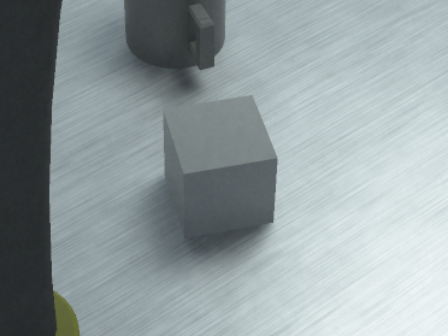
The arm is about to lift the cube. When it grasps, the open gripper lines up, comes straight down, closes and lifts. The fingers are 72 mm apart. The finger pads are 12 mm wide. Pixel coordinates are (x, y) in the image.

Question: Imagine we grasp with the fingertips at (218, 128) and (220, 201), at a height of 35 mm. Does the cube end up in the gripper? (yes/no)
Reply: yes
